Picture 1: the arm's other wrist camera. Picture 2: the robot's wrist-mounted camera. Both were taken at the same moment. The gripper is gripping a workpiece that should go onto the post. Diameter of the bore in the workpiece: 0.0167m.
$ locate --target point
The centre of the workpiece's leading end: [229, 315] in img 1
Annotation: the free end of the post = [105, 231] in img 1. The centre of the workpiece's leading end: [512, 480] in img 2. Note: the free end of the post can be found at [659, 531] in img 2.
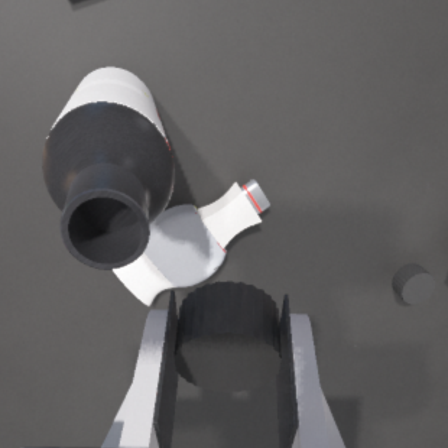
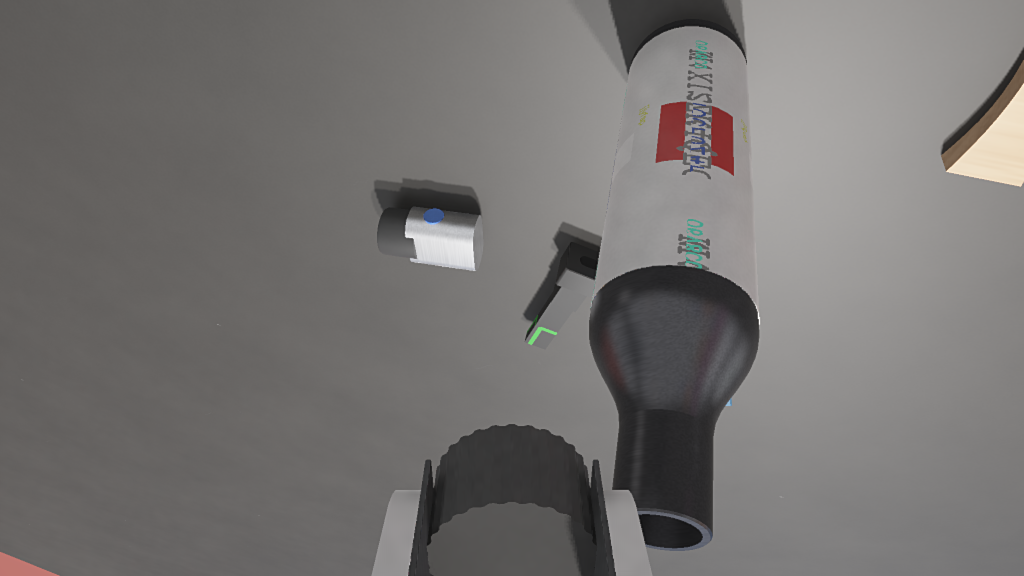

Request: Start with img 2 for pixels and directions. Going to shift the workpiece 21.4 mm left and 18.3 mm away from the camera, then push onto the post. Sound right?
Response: No. That move goes the wrong way. Swing the workpiece's rear end 12° left and 18° away from the camera, pivoting on its leading end. Shift the workpiece 21.4 mm right and 18.3 mm away from the camera. Then push it straight on.
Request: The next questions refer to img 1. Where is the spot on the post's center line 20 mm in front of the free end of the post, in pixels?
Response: [101, 285]
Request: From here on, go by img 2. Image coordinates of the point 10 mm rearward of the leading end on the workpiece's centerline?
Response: [512, 545]
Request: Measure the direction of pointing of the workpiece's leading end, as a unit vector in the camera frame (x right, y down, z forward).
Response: [0.00, -0.53, 0.85]
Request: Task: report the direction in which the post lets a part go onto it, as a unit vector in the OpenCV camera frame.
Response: [0.20, -0.75, 0.63]
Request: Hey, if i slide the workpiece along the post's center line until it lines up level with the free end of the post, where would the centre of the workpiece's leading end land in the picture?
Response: [517, 453]
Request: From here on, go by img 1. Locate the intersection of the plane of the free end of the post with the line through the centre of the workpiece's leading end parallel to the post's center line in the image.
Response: [225, 305]
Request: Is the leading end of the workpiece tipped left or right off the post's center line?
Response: right
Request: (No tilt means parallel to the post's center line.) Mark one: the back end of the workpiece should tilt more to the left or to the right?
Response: right
